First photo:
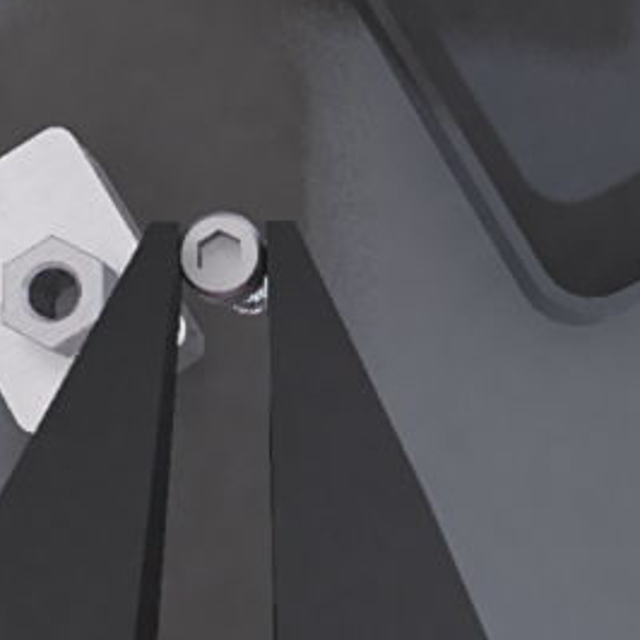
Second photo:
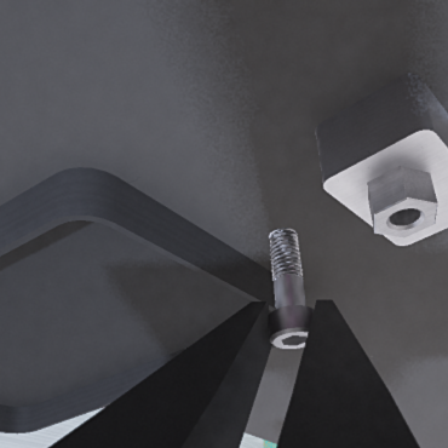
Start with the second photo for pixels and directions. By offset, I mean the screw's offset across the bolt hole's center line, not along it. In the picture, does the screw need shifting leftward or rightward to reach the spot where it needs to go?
It needs shifting rightward.
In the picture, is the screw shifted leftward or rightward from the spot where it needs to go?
It's shifted leftward.
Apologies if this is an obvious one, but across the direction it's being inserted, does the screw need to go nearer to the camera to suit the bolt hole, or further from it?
further
